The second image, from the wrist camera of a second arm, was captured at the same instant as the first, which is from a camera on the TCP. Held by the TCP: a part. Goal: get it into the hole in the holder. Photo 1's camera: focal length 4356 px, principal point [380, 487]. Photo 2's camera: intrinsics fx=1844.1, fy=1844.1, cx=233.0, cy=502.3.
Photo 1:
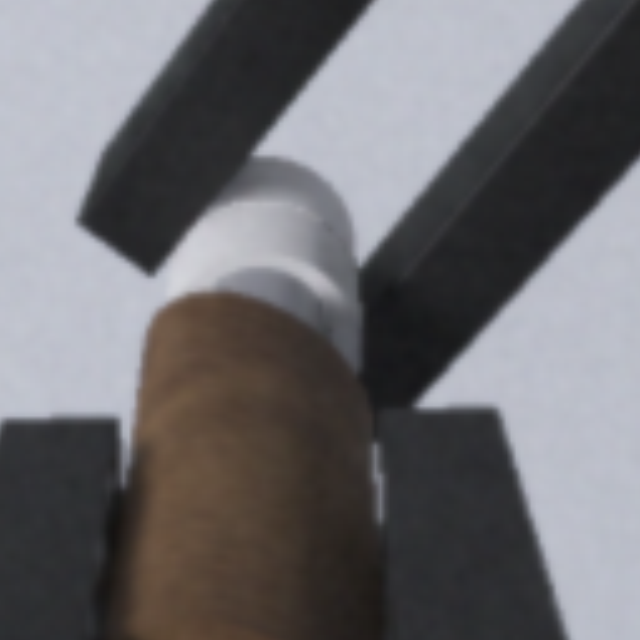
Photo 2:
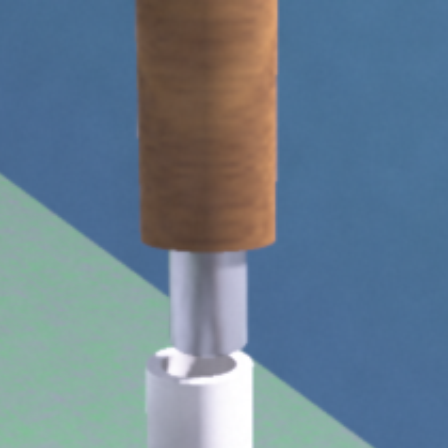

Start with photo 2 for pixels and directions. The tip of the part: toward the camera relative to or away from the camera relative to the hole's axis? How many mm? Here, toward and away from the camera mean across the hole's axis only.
toward, 1.2 mm
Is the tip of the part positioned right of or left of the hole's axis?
right
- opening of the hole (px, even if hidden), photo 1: [261, 350]
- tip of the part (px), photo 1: [260, 334]
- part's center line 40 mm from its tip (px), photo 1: [252, 571]
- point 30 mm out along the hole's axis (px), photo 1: [256, 519]
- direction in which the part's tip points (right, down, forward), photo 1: [-0.02, -0.29, 0.96]
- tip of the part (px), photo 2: [208, 344]
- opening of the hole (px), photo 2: [198, 363]
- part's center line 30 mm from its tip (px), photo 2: [206, 34]
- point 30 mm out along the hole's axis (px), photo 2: [196, 60]
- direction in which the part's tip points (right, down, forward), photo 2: [0.00, 0.90, 0.43]
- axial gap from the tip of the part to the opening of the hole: 2.6 mm
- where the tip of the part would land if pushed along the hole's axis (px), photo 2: [208, 368]
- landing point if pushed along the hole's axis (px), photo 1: [260, 322]
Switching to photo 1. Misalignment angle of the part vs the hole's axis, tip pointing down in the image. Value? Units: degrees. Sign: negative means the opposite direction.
0
